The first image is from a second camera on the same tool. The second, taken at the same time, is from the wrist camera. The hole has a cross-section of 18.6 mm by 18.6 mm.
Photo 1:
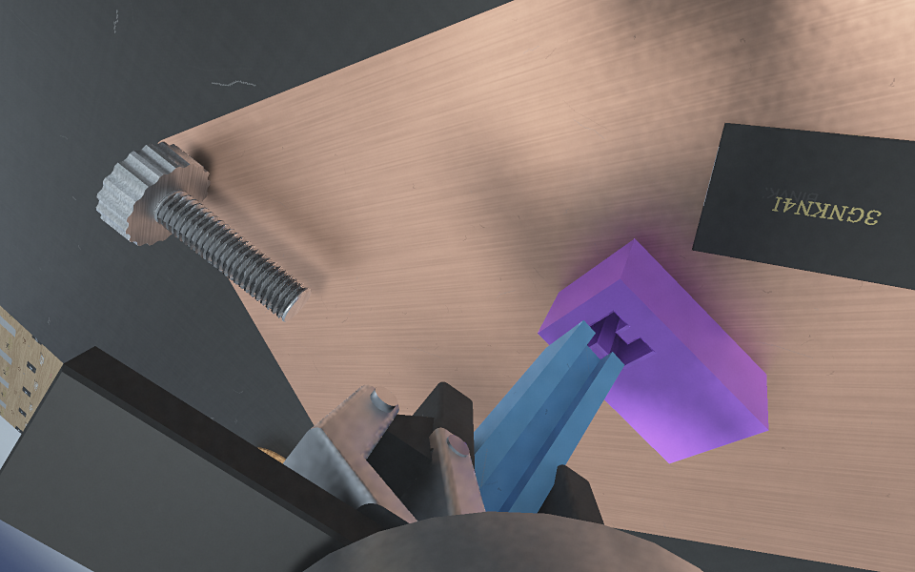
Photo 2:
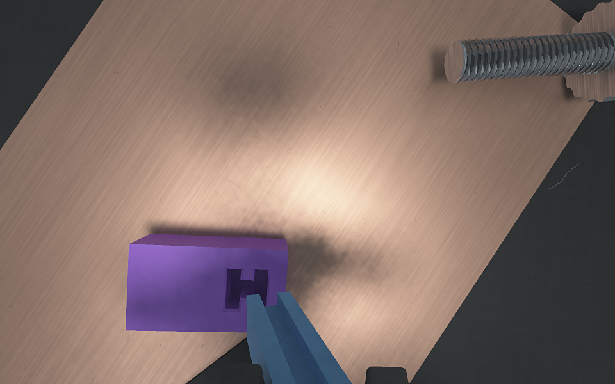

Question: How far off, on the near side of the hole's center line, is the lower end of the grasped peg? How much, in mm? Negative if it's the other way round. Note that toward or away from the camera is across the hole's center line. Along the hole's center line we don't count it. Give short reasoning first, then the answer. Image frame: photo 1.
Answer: Photo 1: leading end at (584, 355), hole at (611, 345)
Photo 2: leading end at (268, 314), hole at (246, 290)
Let g be the gap along the axis, d the offset away from photo 1's camera, and s the offset to the right in photo 1
s ≈ -6.9 mm
In photo 1 it looks 5.6 mm out along the axis: 0.63 g + 0.78 d + 0.02 s = 5.6
In photo 2 it looks 7.6 mm out along the axis: 0.32 g - 0.7 d + 0.64 s = 7.6
Solving: g = 19.4 mm, d = -8.3 mm
So: 8.3
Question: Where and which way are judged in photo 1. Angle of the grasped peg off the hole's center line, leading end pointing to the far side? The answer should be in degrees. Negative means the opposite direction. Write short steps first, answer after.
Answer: Leading end at (584, 355)
50 mm back along its center line: (508, 459)
If it were straight, that would be at (533, 486)
The difference has a component of 11.5 px to the near side
At about 2.59 px/mm, that's 11.5 / 2.59 = 4.4 mm
Its back end leans asin(4.4 / 50) = 5° that way, so its leading end points to the far side
So: 5
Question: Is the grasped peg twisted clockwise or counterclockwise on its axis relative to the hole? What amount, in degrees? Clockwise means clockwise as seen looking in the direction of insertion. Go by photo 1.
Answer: 4° counterclockwise
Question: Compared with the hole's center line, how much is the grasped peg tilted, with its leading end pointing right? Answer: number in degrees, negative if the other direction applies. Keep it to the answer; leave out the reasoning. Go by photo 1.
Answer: 8
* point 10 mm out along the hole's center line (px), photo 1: (605, 363)
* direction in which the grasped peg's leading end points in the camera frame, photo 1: [0.53, -0.39, 0.75]
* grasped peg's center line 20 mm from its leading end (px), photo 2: (277, 336)
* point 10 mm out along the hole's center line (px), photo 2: (244, 297)
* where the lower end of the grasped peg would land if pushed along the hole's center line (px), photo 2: (269, 297)
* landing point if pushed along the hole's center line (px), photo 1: (597, 319)
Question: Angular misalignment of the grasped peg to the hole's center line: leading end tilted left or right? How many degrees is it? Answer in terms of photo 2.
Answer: 10° left
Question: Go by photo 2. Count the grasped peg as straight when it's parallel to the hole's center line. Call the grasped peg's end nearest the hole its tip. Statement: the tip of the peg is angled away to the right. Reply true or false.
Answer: false
